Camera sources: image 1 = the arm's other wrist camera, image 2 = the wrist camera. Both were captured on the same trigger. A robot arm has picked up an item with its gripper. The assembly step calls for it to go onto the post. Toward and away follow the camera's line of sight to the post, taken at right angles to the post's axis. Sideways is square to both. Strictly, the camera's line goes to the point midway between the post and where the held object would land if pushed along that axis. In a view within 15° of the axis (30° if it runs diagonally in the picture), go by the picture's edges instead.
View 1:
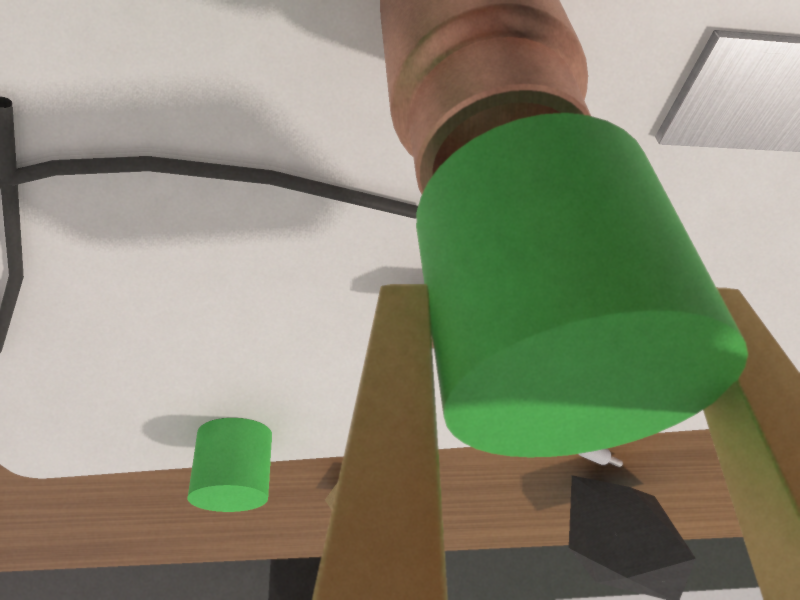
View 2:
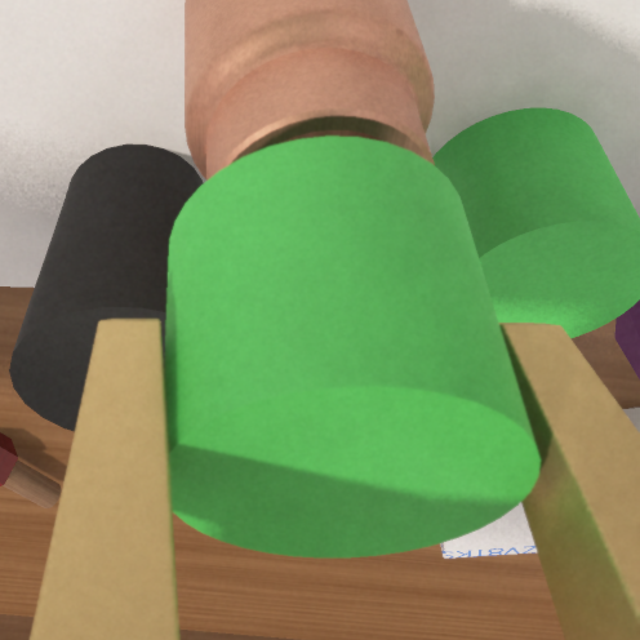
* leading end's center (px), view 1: (530, 211)
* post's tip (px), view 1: (506, 167)
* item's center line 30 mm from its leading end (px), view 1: (588, 393)
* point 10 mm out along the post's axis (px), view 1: (519, 213)
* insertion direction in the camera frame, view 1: [-0.07, -0.79, 0.60]
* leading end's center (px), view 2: (311, 252)
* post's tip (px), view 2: (319, 205)
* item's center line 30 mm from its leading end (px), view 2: (339, 481)
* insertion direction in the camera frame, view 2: [0.05, -0.79, 0.61]
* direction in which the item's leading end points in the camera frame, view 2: [0.07, -0.79, 0.61]
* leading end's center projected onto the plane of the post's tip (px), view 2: (304, 200)
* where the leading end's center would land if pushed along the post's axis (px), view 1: (518, 170)
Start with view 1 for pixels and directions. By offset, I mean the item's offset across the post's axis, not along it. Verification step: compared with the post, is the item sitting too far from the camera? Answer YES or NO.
YES
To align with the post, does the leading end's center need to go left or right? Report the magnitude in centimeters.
left, 0.16 cm
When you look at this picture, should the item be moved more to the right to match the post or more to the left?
left
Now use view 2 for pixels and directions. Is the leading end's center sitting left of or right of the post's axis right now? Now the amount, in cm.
left, 0.17 cm
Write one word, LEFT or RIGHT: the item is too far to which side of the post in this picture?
LEFT
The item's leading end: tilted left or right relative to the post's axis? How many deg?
right, 0.9°
